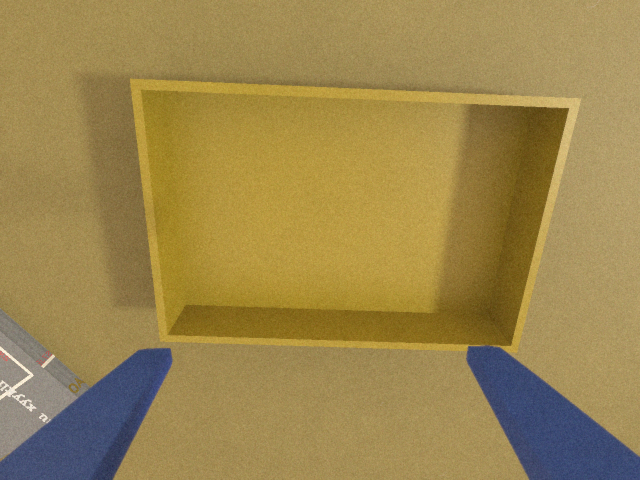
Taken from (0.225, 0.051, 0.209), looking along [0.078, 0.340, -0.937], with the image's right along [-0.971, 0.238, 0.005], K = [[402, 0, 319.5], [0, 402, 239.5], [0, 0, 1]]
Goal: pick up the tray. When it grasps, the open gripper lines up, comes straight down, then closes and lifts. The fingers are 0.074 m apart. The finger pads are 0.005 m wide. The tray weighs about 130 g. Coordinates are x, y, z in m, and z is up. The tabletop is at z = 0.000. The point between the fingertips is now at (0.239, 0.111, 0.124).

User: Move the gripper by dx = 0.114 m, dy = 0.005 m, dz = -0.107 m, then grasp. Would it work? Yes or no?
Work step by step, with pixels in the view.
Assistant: Open fingertips: (39, 280) and (180, 279)
Their height above the table: 0.018 m
Way in: clear.
The fingers overlap it by 0.016 m from their tips.
Width at the pads: 0.004 m
Once gripped, the pads press on it about 5° from head-on.
Weight: about 130 g
Center of mass: (344, 217), 0.097 m horizontally from the middle of where it's gripped
The pads can hold that.
Answer: Yes

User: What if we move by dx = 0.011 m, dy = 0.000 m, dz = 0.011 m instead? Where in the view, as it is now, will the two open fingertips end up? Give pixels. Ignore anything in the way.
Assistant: (109, 395) and (436, 393)

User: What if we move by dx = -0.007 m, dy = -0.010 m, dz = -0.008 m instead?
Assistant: (192, 299) and (478, 297)

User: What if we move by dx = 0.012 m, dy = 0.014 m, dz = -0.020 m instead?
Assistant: (173, 358) and (410, 356)
